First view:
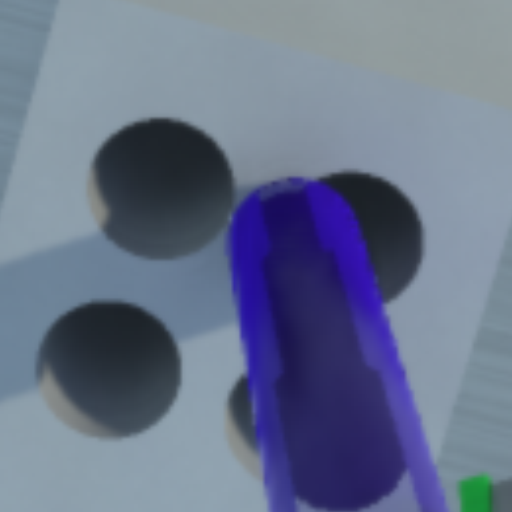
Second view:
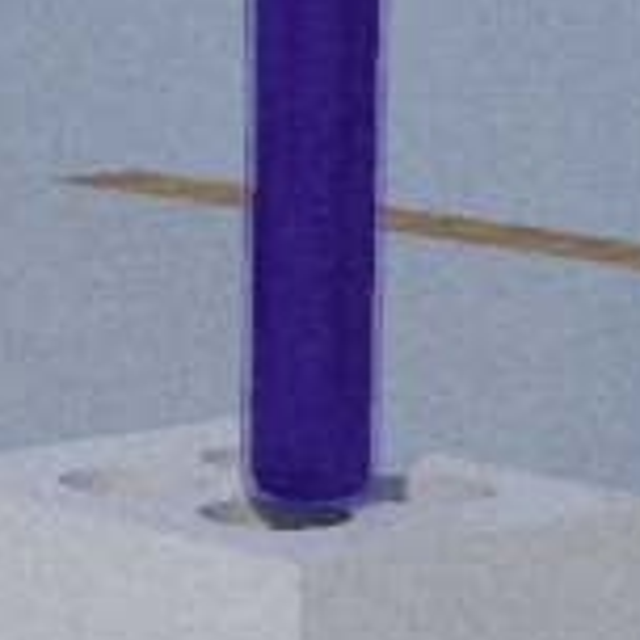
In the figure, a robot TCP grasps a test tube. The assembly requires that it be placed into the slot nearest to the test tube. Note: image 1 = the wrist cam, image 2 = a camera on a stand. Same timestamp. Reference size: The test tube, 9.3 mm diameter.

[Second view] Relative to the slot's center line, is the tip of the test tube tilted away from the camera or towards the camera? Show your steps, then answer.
If it were straight, the test tube would be seen about 78° from end-on
It's seen about 73° from end-on
Its tail end leans 78 - 73 = 5° towards the camera, so its tip points away from the camera
=> away
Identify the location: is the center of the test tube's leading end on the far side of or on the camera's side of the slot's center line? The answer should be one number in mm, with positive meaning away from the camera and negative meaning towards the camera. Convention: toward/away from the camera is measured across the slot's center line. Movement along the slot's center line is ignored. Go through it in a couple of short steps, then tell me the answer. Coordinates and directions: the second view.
The second view: tip at [310, 496], slot at [276, 513]
The first view: tip at [292, 239], slot at [350, 242]
Let g be the gap along the axis, d the offset away from the second view's camera, and s the offset to the right in the second view
s ≈ 2.2 mm
In the second view it looks 1.2 mm out along the axis: 0.98 g + 0.21 d = 1.2
In the first view it looks -4.0 mm across the axis (right is positive): -0.86 d - 0.5 s = -4.0
Solving: g = 0.5 mm, d = 3.4 mm
=> +3.4
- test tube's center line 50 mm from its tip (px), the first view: [351, 487]
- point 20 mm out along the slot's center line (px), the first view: [347, 337]
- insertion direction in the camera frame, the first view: [0.00, -0.20, 0.98]
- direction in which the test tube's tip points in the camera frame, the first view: [-0.09, -0.17, 0.98]
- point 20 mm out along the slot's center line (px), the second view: [284, 222]
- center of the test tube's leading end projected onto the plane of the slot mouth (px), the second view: [309, 505]
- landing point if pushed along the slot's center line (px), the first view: [293, 237]
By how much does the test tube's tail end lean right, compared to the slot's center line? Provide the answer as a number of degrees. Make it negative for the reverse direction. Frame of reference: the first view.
+5
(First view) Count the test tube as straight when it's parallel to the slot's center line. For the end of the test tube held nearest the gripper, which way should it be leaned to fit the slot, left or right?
left
